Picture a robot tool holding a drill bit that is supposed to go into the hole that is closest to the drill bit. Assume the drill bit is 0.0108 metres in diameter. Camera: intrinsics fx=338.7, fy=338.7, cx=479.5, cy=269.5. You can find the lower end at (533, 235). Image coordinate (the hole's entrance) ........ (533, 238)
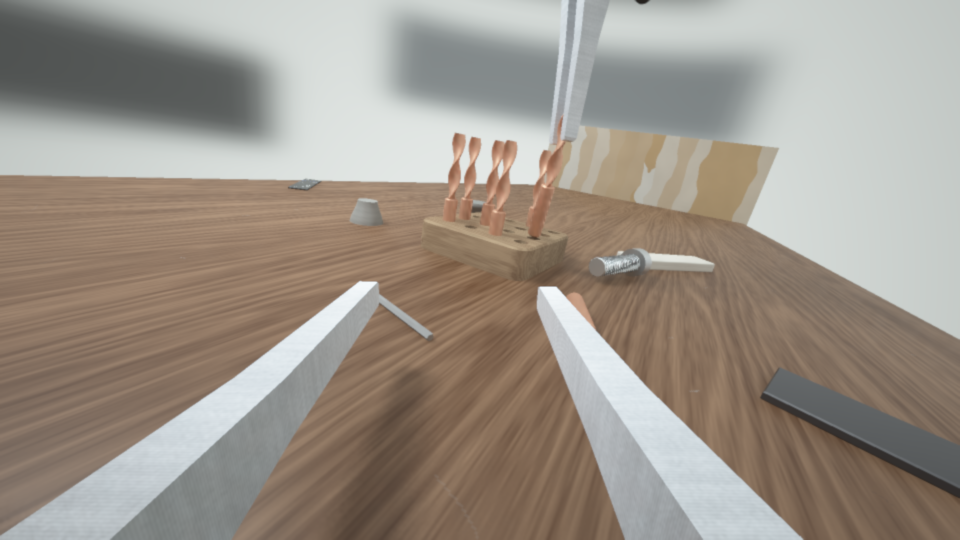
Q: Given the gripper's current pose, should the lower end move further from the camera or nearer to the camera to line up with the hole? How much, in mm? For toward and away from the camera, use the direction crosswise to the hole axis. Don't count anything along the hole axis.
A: Hard to tell from this view: probably between 5.0 mm nearer and 12.0 mm further. A closer look or another angle would help.
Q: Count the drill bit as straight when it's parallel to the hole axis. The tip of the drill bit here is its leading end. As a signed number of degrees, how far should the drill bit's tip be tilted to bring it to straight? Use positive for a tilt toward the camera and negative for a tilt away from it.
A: +11°
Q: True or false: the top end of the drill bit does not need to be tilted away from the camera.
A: False
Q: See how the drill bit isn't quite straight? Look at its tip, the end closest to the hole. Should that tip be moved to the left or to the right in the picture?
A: Right
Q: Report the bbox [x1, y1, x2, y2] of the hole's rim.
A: [526, 236, 540, 240]
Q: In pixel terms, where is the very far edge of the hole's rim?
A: (533, 236)
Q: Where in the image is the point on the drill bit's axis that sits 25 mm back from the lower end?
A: (542, 206)
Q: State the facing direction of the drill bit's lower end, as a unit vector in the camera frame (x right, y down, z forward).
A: [-0.19, 0.85, 0.49]
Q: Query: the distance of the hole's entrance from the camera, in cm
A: 28.1 cm
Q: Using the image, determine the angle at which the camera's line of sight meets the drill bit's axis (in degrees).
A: 68 deg
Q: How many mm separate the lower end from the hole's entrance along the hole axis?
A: 2.2 mm
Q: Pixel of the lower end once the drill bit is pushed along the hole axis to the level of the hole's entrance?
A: (533, 237)
